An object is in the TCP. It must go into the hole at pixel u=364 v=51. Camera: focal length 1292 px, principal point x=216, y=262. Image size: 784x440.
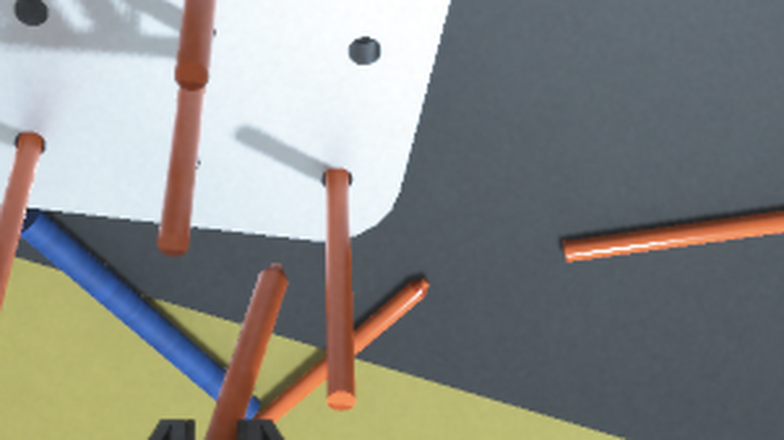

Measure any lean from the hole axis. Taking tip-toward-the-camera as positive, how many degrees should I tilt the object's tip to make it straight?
-9 degrees

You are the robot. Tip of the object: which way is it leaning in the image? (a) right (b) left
a

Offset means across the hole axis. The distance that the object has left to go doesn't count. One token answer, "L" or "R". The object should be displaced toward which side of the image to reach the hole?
R

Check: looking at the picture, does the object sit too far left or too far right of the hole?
Too far left

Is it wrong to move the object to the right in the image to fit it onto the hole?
No

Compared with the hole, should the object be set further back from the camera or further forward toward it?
Further forward

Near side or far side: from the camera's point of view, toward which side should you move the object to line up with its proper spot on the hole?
Near side
